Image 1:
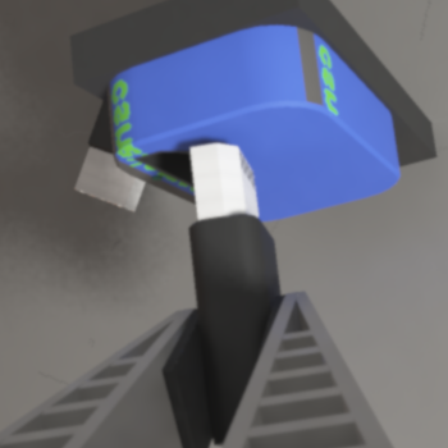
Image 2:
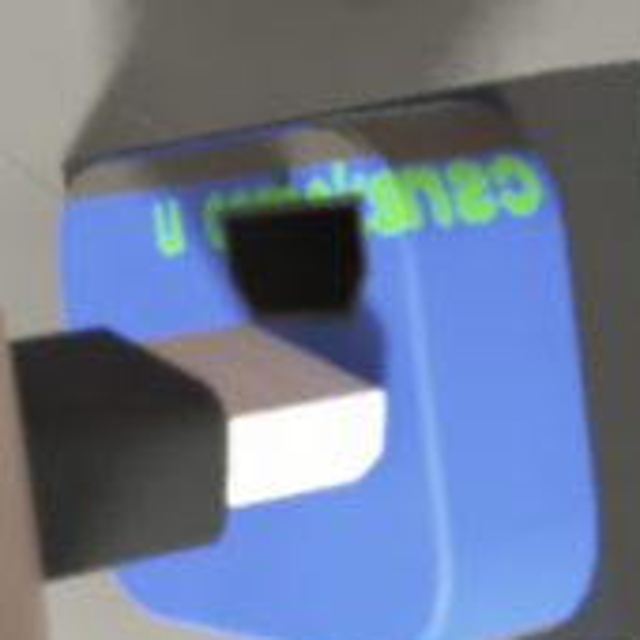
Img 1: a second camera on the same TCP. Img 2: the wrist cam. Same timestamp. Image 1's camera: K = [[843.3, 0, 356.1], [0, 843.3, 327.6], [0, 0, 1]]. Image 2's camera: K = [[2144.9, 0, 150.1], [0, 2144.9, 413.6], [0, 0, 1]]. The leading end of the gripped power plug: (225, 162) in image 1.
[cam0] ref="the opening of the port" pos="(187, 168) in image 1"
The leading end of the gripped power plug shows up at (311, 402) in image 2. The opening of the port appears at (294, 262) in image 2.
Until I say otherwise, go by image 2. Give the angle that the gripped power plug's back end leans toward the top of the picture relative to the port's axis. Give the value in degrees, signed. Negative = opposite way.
0
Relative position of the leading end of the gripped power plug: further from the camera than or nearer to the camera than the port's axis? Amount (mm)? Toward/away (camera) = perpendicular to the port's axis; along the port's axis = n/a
nearer, 3.7 mm
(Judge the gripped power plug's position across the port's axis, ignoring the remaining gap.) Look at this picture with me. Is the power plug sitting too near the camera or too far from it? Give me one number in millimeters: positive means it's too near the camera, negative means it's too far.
+3.7 mm
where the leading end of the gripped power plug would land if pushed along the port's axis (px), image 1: (223, 147)
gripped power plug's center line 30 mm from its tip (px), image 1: (243, 323)
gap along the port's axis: 3.0 mm
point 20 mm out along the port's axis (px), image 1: (198, 269)
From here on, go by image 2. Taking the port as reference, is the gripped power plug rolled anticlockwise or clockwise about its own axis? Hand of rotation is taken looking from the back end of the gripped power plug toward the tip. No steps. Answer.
clockwise
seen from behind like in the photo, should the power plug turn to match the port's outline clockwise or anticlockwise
anticlockwise
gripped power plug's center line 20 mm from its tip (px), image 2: (79, 446)
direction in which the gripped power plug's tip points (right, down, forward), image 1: [-0.14, -0.98, 0.16]
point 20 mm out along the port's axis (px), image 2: (68, 297)
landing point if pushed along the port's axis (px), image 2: (343, 395)
